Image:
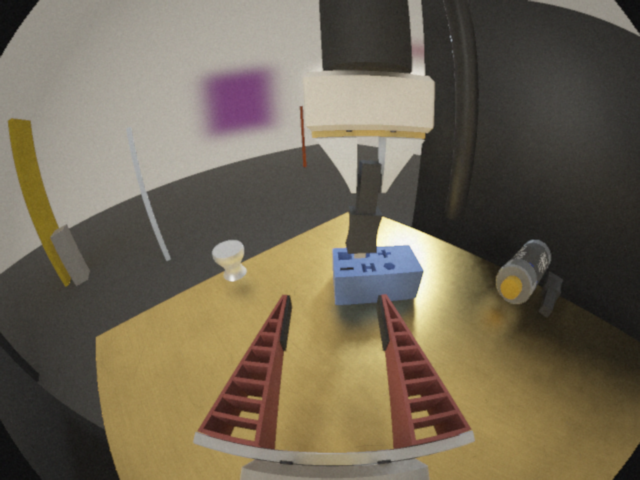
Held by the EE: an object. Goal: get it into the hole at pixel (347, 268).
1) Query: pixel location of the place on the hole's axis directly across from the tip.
(347, 259)
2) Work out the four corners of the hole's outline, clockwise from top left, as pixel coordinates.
(340, 267), (353, 267), (353, 269), (340, 270)
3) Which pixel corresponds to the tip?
(359, 257)
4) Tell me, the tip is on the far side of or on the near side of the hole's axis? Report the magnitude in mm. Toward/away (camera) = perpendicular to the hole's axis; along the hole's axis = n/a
4.1 mm to the far side
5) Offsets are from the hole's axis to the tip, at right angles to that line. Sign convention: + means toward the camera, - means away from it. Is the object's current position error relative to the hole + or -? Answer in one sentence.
The error is -.
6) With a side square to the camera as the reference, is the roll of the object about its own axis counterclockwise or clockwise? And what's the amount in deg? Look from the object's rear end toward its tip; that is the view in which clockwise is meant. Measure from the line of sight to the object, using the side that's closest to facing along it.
Hard to tell from this view: somewhere between 6.0° counterclockwise and 39.0° counterclockwise. I'd look again from closer, or from another side.
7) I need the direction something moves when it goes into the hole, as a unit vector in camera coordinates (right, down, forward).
[0.03, 0.85, 0.53]
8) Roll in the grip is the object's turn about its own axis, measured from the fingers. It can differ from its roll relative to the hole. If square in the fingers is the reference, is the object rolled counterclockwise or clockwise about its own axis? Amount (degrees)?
Hard to tell from this view: somewhere between 16.0° clockwise and 18.0° counterclockwise. I'd look again from closer, or from another side.
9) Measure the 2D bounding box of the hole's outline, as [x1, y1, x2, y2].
[340, 267, 353, 270]
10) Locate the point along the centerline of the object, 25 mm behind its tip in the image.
(362, 237)
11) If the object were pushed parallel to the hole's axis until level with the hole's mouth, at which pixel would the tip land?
(358, 266)
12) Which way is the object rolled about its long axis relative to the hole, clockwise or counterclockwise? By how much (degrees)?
Unclear from this view: somewhere between 26.0° clockwise and 8.0° counterclockwise. I'd look again from closer, or from another side.
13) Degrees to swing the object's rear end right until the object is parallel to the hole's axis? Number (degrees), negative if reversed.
-3.5
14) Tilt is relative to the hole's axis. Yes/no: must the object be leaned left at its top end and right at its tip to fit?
yes
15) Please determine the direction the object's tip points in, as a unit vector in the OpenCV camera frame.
[-0.03, 0.85, 0.53]
